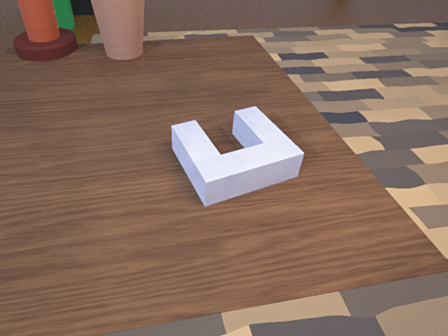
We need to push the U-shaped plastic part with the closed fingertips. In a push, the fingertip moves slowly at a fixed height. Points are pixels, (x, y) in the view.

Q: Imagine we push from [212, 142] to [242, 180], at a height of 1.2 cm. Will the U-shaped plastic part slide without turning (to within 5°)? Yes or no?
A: No

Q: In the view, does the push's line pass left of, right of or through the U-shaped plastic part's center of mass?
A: Left of it

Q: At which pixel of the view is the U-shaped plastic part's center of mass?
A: [236, 154]
